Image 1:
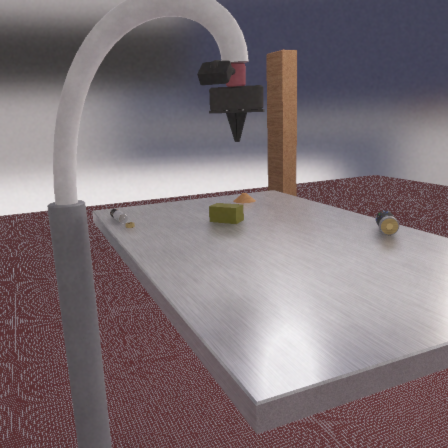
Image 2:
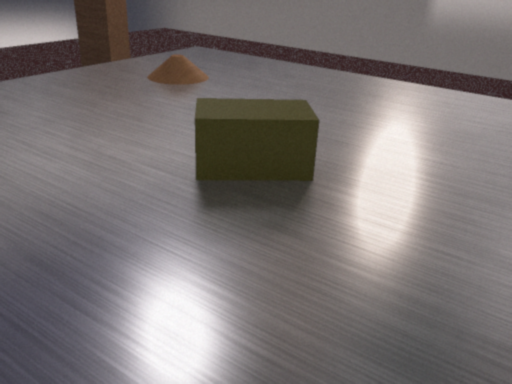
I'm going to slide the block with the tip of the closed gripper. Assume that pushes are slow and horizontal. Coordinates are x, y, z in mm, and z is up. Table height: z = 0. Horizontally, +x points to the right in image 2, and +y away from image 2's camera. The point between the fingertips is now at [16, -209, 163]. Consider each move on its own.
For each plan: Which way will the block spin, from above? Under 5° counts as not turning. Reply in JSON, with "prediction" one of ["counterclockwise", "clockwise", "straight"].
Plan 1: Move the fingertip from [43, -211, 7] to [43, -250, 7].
{"prediction": "clockwise"}
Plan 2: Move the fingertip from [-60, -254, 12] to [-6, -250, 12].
{"prediction": "clockwise"}
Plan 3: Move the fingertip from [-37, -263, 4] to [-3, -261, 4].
{"prediction": "straight"}
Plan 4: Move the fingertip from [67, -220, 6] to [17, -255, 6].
{"prediction": "straight"}
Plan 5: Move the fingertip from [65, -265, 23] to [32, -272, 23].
{"prediction": "clockwise"}
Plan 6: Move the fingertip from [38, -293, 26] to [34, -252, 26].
{"prediction": "counterclockwise"}
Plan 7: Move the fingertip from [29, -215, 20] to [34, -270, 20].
{"prediction": "clockwise"}
